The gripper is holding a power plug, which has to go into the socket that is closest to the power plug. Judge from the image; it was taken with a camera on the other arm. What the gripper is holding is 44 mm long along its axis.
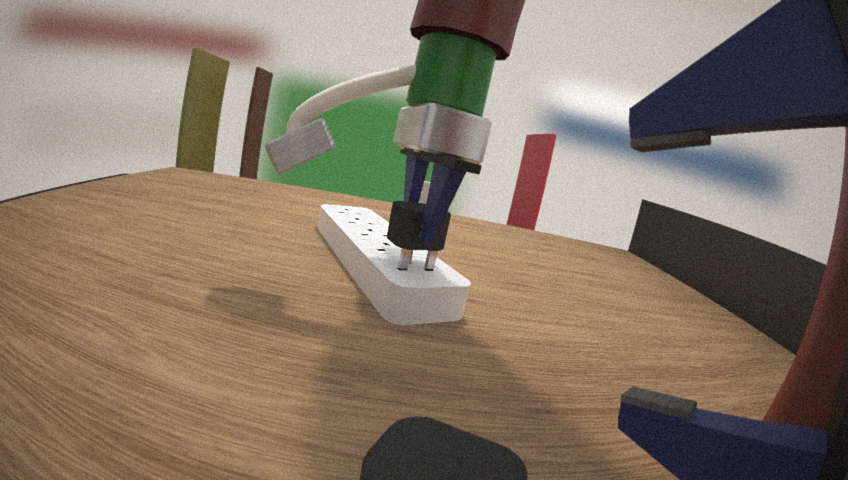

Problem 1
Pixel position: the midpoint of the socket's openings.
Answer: (410, 264)
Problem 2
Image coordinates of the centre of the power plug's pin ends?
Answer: (410, 263)
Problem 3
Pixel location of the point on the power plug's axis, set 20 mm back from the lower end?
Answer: (415, 238)
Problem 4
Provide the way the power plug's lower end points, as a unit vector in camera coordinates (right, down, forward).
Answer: [-0.20, 0.95, 0.25]
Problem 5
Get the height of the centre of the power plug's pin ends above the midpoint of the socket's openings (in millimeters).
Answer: 1.1
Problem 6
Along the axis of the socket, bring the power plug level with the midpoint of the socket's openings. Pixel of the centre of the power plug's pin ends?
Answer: (410, 265)
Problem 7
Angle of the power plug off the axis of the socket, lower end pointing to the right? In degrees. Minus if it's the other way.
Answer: 0
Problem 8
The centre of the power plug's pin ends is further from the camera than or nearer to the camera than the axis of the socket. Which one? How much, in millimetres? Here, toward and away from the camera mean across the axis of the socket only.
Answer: Unclear from this view: somewhere between 4.0 mm nearer and 7.0 mm further. A closer look or another angle would help.
